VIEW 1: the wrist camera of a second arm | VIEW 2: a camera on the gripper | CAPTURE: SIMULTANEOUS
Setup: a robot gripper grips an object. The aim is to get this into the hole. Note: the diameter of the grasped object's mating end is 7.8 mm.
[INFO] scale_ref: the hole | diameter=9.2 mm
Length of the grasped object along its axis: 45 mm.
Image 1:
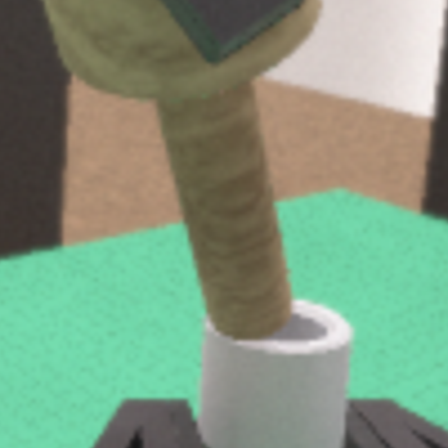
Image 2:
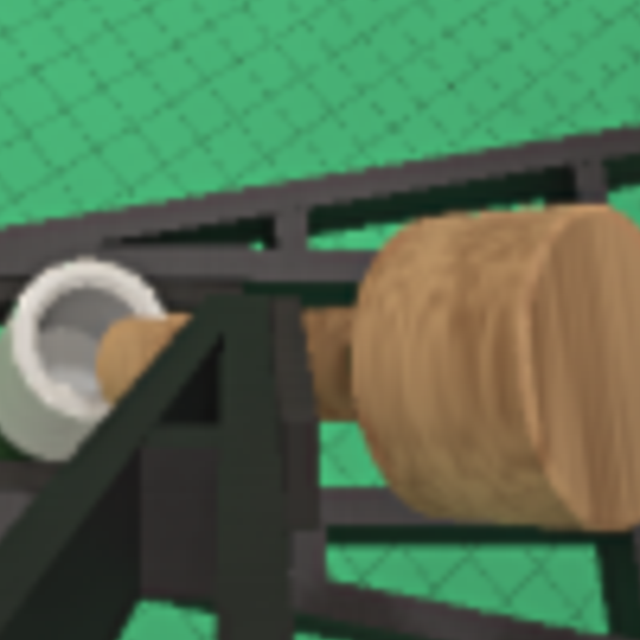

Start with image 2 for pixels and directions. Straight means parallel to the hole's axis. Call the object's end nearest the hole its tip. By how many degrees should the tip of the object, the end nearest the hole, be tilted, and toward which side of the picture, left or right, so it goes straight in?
27° to the right
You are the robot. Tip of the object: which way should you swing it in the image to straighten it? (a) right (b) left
a
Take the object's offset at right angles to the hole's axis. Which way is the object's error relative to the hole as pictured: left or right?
Right
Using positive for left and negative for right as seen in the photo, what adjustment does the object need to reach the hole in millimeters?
+2.9 mm
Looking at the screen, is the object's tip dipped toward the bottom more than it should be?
No
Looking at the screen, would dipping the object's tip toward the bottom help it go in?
Yes
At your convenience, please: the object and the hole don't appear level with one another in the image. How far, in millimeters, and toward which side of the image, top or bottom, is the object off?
Toward the bottom, 3.0 mm
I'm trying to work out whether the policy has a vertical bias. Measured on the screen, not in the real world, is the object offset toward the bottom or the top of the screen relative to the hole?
Bottom
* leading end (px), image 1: [250, 306]
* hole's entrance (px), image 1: [277, 320]
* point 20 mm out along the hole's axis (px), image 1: [293, 108]
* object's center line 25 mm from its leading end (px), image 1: [203, 90]
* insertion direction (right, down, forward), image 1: [-0.04, 0.99, 0.16]
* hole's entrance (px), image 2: [93, 336]
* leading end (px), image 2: [133, 366]
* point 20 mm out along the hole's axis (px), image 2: [162, 237]
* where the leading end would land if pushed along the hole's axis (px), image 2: [126, 375]
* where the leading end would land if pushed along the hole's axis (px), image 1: [248, 329]
